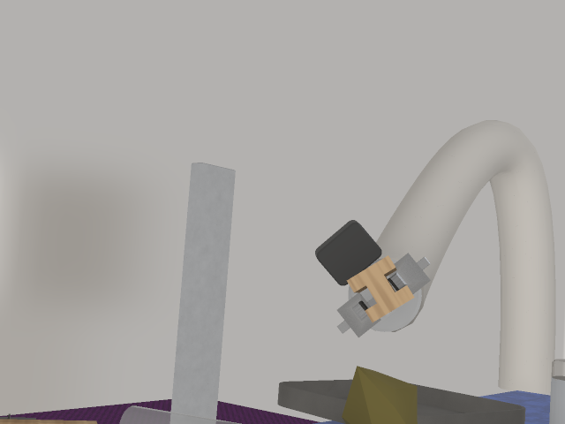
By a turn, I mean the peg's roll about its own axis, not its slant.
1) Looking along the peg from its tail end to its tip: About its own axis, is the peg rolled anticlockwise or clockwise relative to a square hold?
anticlockwise

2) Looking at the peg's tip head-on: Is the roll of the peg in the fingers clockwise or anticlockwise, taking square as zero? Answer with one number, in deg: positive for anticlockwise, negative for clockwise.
-7

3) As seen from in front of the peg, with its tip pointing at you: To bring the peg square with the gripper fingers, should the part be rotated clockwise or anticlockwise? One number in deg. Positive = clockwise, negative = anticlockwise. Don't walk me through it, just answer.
-7

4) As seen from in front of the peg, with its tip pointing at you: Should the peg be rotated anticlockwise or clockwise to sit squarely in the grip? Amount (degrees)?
anticlockwise, 7°
